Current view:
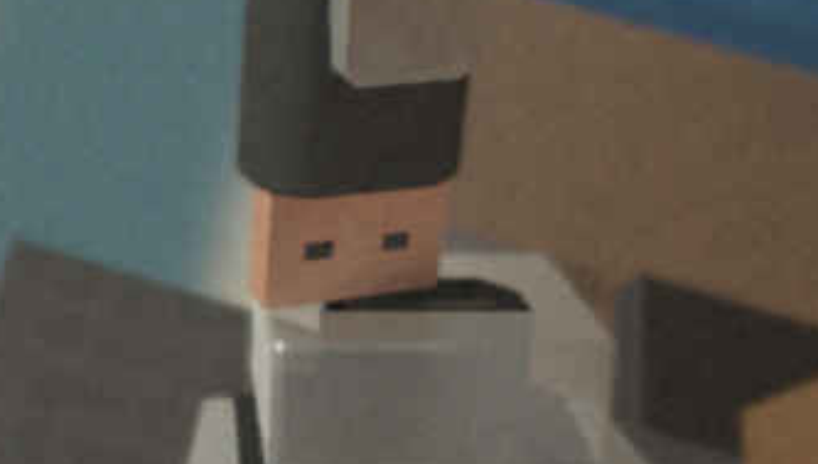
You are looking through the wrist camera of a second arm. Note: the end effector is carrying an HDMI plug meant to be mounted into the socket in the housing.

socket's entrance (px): [421, 294]
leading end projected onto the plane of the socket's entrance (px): [338, 290]
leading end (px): [338, 285]
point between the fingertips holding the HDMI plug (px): [360, 51]
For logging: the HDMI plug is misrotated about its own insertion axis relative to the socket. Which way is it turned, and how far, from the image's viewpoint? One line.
counterclockwise 18 degrees
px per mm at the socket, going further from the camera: 6.5
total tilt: 2°
